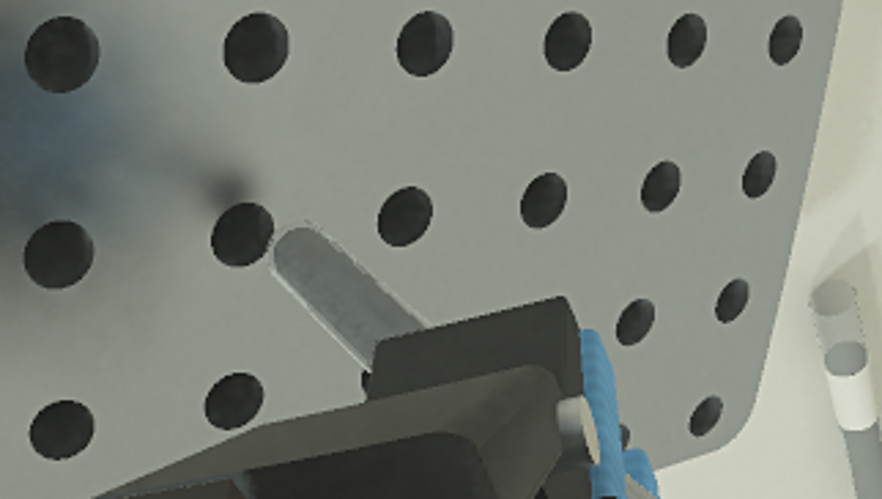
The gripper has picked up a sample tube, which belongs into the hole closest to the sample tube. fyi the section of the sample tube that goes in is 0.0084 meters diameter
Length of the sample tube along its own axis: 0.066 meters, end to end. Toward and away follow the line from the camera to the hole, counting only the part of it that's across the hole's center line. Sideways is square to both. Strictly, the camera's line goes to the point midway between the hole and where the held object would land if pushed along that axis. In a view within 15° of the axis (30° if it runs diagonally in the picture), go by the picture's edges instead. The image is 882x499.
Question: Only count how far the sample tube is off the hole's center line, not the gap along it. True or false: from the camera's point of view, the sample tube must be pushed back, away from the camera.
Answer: False
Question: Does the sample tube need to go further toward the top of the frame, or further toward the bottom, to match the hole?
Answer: Further toward the bottom
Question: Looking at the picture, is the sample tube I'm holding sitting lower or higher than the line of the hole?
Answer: higher
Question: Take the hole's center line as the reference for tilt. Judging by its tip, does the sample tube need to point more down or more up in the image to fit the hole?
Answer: down
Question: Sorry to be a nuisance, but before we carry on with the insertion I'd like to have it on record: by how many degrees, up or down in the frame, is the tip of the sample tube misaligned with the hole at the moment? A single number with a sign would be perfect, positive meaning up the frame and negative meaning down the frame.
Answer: +2°
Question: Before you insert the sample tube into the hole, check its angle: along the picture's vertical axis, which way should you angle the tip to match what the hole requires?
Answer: Down
